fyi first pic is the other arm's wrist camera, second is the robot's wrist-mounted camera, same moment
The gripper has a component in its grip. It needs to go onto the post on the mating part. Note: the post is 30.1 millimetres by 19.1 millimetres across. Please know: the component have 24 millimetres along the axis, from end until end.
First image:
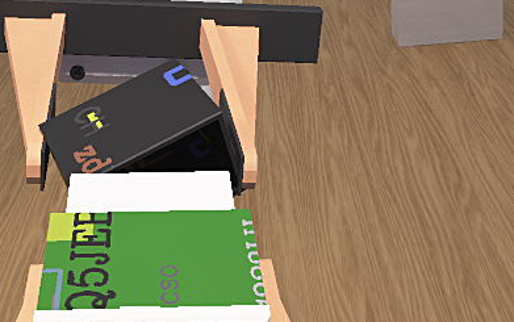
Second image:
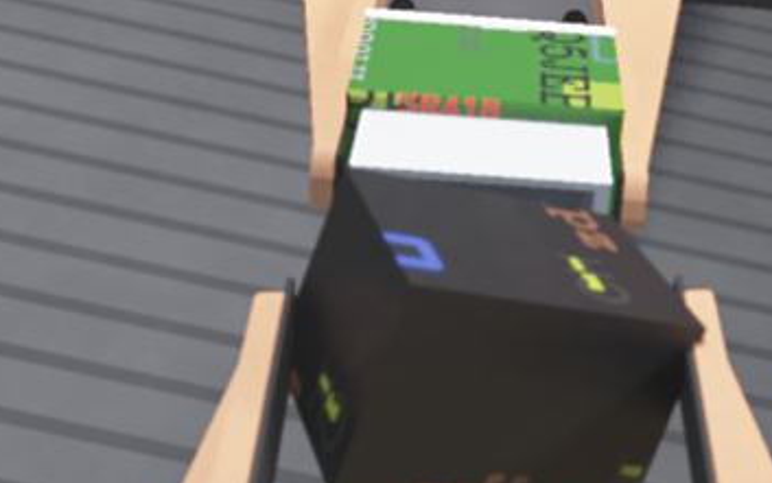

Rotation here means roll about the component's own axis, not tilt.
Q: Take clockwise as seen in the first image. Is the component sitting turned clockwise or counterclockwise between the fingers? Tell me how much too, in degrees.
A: 21° counterclockwise
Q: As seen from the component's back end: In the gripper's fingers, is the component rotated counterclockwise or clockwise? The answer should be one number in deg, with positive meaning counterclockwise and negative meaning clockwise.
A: -21
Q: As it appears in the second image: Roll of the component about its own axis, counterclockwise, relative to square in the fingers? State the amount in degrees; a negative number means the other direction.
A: -21
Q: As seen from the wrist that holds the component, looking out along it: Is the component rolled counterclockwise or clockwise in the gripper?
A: Clockwise
